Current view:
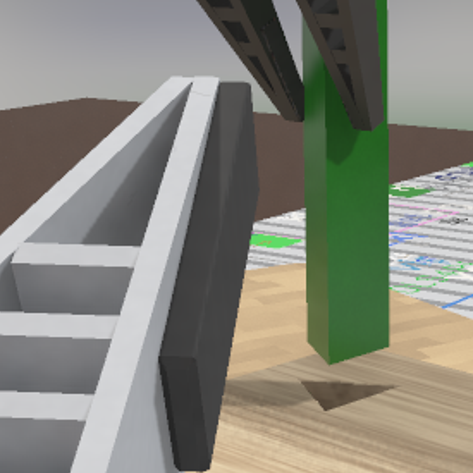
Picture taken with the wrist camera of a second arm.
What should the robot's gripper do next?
It's lined up and straight, so push it straight in.
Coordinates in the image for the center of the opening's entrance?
(341, 391)
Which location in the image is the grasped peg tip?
(342, 351)
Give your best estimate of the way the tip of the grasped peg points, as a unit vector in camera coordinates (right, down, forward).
[0.01, 0.98, 0.19]
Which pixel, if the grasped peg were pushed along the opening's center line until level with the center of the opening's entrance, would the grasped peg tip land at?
(342, 391)
